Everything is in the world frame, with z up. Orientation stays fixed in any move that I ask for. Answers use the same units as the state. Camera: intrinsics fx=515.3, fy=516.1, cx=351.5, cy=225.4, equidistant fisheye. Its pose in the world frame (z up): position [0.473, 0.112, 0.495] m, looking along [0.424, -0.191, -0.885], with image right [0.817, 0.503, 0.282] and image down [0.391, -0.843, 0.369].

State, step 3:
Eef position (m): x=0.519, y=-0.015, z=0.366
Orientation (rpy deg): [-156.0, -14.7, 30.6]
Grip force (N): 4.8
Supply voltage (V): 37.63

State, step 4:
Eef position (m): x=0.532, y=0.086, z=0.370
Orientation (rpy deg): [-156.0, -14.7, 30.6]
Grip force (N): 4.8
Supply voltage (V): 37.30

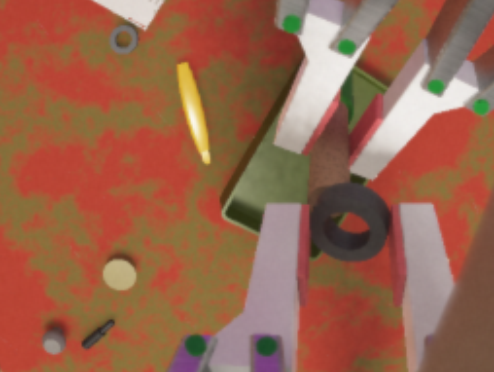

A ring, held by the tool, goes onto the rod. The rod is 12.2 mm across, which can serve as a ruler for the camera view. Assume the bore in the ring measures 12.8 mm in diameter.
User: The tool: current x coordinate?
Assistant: 0.532
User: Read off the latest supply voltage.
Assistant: 37.30 V
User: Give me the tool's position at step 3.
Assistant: x=0.519, y=-0.015, z=0.366
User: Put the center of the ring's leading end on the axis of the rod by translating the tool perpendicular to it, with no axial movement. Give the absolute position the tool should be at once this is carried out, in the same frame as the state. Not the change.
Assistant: x=0.526, y=0.083, z=0.368
